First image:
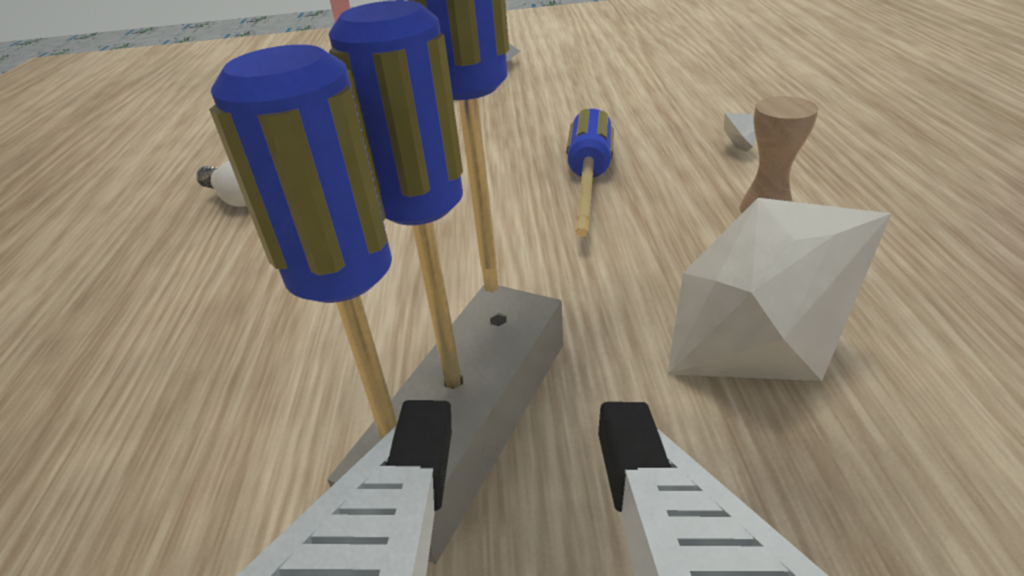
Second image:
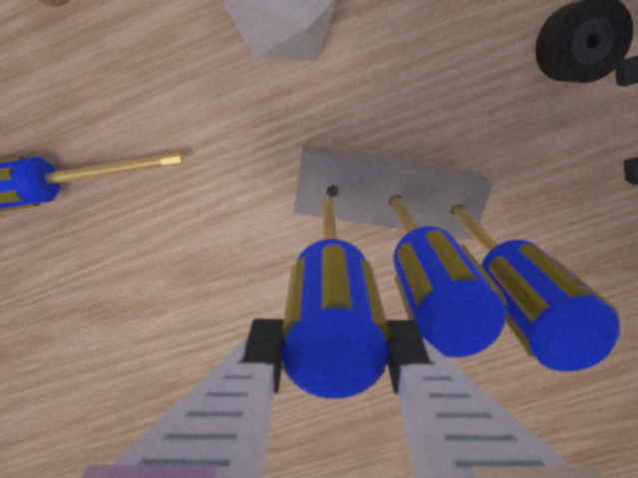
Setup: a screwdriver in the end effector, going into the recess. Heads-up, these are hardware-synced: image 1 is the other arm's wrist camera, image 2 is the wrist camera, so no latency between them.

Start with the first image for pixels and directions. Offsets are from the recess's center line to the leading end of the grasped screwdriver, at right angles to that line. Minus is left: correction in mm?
1 mm
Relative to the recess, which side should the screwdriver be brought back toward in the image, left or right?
Right
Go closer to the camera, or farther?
Closer.
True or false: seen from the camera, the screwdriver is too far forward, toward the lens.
False
